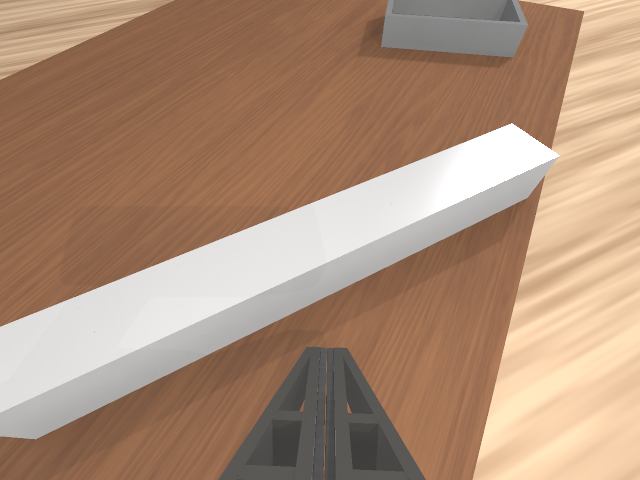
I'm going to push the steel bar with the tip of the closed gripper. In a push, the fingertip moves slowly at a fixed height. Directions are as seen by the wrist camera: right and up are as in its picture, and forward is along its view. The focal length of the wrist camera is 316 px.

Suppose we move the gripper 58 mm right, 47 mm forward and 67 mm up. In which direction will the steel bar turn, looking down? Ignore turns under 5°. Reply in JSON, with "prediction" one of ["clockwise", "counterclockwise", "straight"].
{"prediction": "counterclockwise"}
